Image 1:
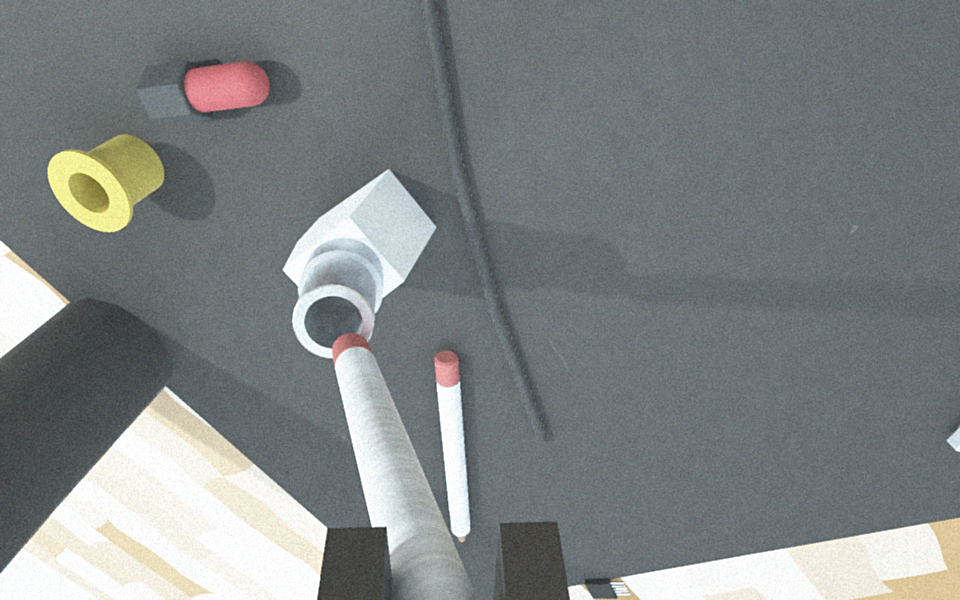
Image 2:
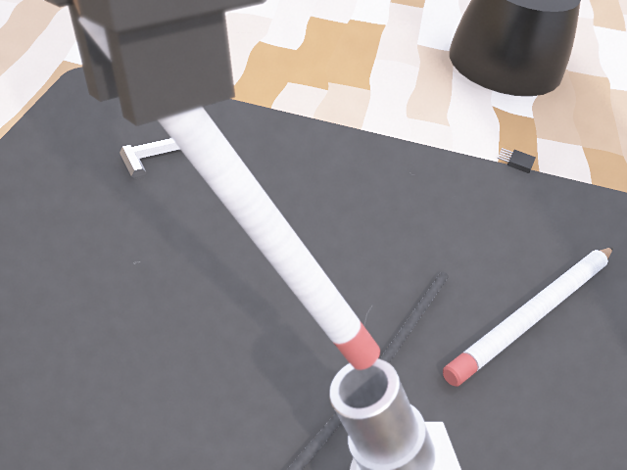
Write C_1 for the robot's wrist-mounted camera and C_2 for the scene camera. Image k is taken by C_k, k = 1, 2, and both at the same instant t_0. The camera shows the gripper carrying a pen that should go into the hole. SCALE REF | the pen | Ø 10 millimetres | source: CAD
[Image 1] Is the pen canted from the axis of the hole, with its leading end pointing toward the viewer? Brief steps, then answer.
Leading end at (350, 349)
50 mm back along its center line: (376, 427)
If it were straight, that would be at (334, 456)
The difference has a component of 32.3 px toward the viewer
At about 4.43 px/mm, that's 32.3 / 4.43 = 7.3 mm
Its rear end leans asin(7.3 / 50) = 8° that way, so its leading end points away from the viewer
Final answer: No
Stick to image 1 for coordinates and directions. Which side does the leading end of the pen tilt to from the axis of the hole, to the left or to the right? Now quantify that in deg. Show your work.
Leading end at (350, 349)
50 mm back along its center line: (376, 427)
If it were straight, that would be at (334, 456)
The difference has a component of 35.0 px to the right
At about 5.15 px/mm, that's 35.0 / 5.15 = 6.8 mm
Its rear end leans asin(6.8 / 50) = 8° that way, so its leading end points to the left
Final answer: 8 deg left
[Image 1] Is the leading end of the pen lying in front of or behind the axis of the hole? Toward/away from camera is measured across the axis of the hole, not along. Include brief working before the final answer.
Image 1: leading end at (350, 349), hole at (333, 322)
Image 2: leading end at (366, 357), hole at (363, 386)
Let g be the gap along the axis, d the offset away from image 1's camera, and s the offset to the right in image 1
s ≈ 5.7 mm
In image 1 it looks 6.1 mm out along the axis: 0.39 g + 0.92 d - 0.04 s = 6.1
In image 2 it looks 7.0 mm out along the axis: 0.63 g + 0.1 d + 0.77 s = 7.0
Solving: g = 3.3 mm, d = 5.5 mm
Final answer: Behind
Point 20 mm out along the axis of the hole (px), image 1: (326, 354)
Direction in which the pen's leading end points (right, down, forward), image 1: [-0.29, -0.23, 0.93]
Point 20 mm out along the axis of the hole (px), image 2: (342, 344)
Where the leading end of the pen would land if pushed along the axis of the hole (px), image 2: (369, 364)
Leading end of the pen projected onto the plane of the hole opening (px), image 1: (351, 344)
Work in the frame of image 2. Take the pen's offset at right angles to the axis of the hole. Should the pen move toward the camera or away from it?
toward
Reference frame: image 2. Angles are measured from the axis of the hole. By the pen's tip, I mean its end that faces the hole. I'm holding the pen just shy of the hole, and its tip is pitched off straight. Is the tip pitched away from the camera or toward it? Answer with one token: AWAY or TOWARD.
TOWARD
